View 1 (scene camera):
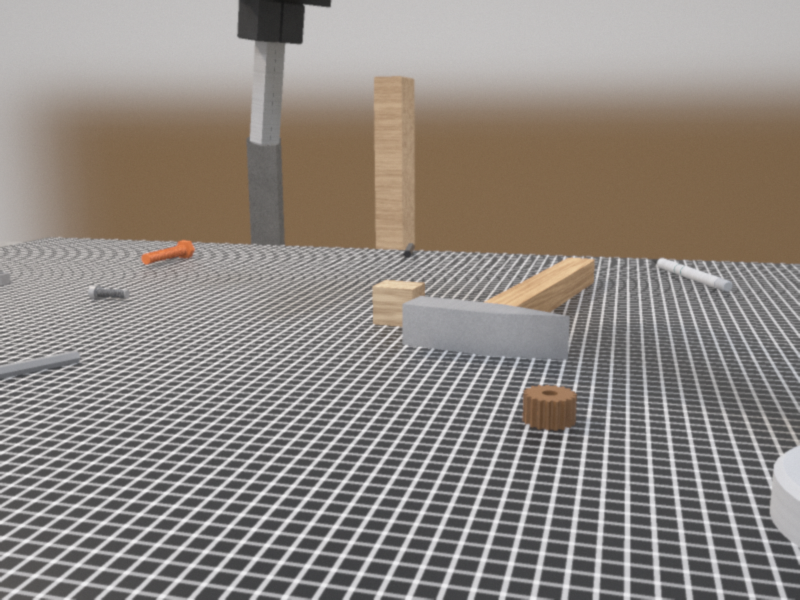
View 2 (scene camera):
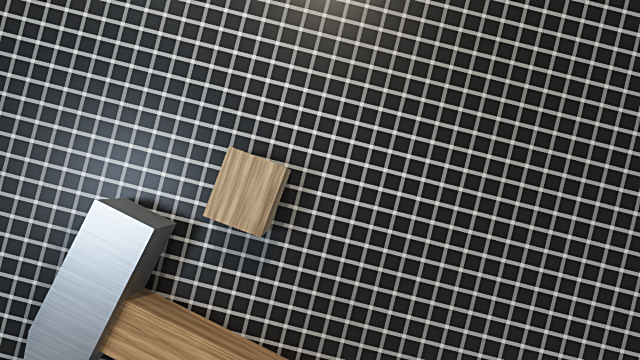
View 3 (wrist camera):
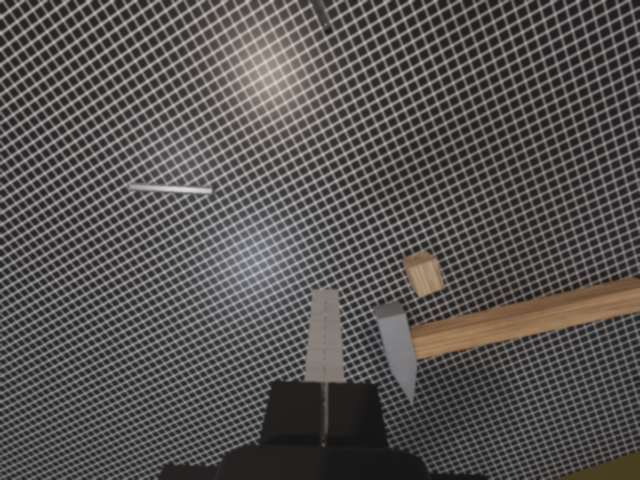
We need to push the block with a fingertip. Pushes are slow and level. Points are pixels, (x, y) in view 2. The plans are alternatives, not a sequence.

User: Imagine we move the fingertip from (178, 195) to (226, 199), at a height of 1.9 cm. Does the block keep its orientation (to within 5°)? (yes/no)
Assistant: no

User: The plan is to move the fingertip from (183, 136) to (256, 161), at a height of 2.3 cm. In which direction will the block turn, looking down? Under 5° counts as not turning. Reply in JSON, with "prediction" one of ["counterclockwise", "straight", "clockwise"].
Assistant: {"prediction": "clockwise"}

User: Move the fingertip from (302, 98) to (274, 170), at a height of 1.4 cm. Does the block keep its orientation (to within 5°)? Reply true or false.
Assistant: false

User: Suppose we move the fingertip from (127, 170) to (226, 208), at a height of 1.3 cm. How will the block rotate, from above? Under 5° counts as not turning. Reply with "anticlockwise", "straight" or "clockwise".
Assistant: anticlockwise

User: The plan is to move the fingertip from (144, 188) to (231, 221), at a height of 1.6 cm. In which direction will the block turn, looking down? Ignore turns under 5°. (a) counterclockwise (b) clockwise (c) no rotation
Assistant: a
